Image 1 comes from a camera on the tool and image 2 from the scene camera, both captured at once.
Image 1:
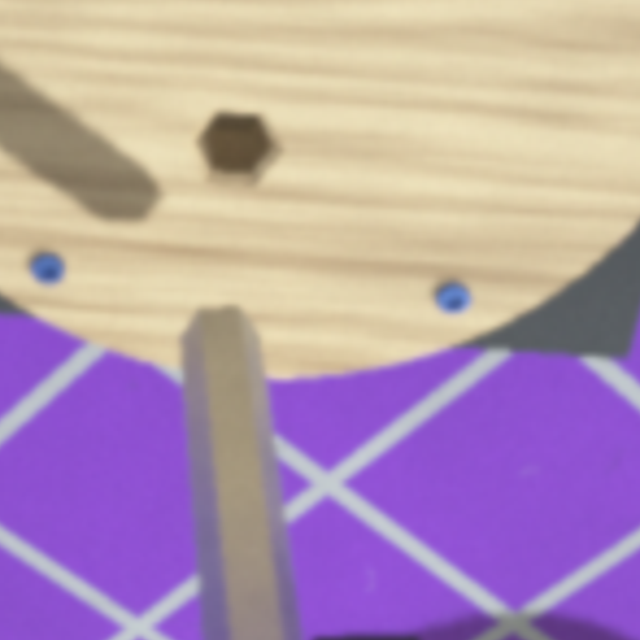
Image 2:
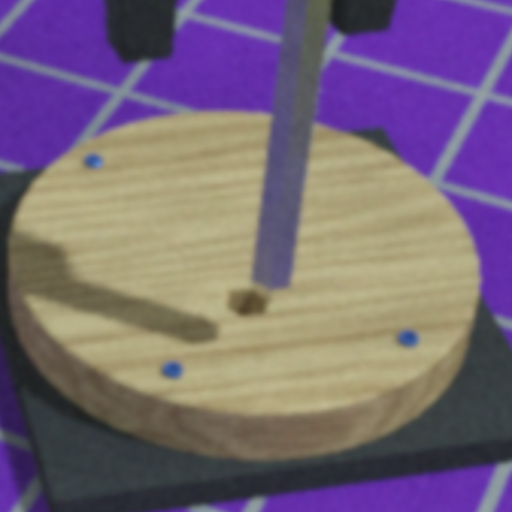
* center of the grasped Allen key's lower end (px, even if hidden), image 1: [219, 333]
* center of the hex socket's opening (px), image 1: [234, 147]
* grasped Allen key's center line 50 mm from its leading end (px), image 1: [249, 609]
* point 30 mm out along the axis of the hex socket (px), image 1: [238, 292]
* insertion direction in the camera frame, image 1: [0.04, -0.62, 0.78]
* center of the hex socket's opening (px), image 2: [246, 299]
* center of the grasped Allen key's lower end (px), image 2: [271, 279]
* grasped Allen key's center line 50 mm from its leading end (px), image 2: [299, 68]
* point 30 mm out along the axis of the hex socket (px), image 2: [258, 192]
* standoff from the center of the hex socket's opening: 18.2 mm
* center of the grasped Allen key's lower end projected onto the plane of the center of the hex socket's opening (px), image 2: [263, 343]
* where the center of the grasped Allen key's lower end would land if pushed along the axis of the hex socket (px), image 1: [218, 246]

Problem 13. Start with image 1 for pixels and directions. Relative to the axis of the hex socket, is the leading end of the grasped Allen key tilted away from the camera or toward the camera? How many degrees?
away, 5°

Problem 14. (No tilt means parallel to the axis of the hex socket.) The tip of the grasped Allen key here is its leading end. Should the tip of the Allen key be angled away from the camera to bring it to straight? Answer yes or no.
no

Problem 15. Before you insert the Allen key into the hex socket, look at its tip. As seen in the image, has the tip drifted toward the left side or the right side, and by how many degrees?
The left side, 3 degrees

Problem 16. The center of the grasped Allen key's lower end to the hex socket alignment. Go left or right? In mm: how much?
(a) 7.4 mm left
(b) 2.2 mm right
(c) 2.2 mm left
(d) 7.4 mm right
b

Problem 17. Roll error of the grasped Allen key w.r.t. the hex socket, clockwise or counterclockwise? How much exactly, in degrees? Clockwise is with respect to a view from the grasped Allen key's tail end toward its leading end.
counterclockwise, 5°

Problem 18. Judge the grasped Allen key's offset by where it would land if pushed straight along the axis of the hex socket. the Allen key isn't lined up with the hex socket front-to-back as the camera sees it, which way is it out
back, away from the camera

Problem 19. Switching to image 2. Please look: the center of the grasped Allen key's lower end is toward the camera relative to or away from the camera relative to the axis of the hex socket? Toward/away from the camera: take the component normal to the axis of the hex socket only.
toward

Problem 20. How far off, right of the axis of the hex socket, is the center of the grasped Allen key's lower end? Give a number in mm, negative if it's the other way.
4.7
